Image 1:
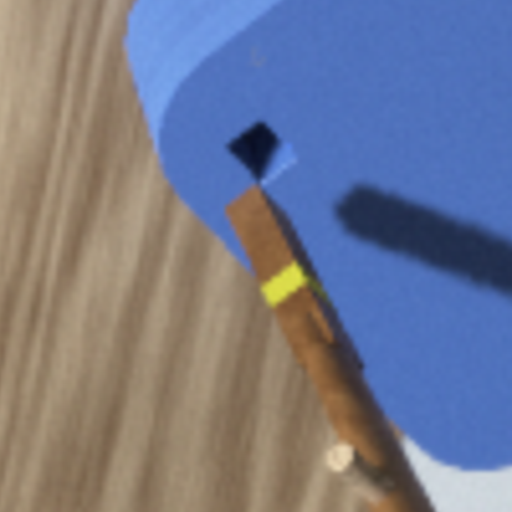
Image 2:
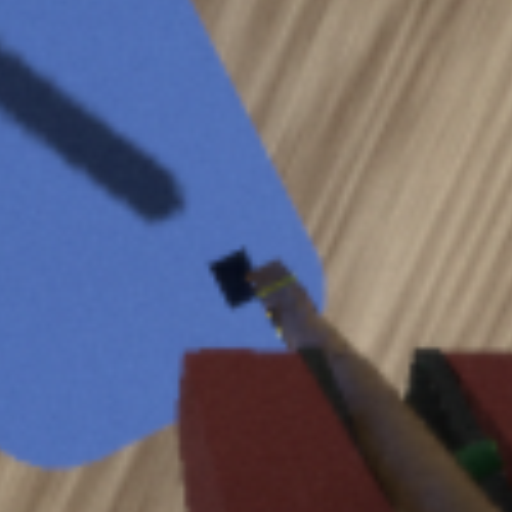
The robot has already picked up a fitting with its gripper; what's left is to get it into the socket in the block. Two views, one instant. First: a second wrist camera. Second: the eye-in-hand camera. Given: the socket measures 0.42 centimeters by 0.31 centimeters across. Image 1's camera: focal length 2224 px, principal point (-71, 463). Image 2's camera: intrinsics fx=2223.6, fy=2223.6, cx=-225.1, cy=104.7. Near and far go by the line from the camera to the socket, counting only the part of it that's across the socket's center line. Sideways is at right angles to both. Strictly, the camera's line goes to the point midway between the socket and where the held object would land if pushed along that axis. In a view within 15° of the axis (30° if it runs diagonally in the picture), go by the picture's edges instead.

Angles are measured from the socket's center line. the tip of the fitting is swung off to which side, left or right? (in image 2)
right

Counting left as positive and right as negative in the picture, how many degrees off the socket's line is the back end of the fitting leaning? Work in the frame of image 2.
6°

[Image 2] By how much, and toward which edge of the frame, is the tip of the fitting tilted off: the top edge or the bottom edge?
10° toward the bottom edge

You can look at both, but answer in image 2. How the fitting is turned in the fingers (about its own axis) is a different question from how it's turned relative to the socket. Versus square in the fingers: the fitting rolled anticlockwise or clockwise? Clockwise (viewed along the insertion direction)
Anticlockwise

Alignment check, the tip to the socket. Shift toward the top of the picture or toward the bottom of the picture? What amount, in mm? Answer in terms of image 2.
Down, 1.1 mm

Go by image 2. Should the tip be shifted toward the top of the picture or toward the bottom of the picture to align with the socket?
Down
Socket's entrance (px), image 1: (262, 152)
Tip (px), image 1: (254, 209)
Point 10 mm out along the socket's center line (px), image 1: (290, 224)
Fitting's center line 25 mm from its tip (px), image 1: (376, 456)
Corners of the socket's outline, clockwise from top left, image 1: (227, 146), (262, 120), (296, 158), (262, 183)
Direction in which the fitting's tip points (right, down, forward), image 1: [-0.21, -0.70, 0.68]
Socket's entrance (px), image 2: (236, 278)
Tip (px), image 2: (273, 287)
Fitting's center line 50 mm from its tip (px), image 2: (387, 439)
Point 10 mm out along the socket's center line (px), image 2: (263, 322)
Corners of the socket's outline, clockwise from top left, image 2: (207, 265), (242, 247), (264, 291), (230, 308)
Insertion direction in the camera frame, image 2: [0.00, -0.26, 0.97]
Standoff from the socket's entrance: 5.4 mm
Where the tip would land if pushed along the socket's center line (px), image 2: (258, 264)
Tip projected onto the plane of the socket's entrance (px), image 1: (240, 171)

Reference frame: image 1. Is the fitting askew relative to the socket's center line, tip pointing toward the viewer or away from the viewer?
Toward

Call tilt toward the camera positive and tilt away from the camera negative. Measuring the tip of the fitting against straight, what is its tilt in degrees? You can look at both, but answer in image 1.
+11°
